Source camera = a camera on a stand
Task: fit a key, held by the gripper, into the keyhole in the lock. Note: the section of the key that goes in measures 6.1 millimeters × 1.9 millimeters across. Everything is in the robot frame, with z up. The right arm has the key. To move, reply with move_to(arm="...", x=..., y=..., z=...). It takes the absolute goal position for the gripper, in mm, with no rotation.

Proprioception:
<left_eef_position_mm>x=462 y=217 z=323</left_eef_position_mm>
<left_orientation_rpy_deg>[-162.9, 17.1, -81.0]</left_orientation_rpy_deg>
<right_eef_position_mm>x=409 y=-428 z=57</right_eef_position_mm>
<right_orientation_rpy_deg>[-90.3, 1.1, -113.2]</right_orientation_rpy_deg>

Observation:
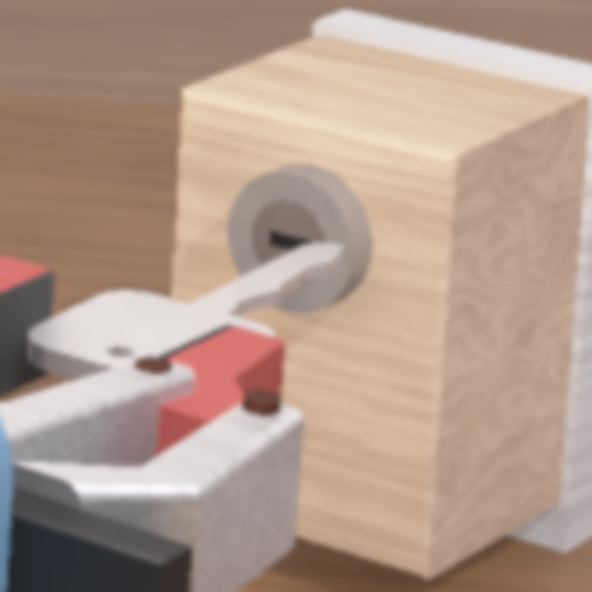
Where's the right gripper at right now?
x=409 y=-428 z=57
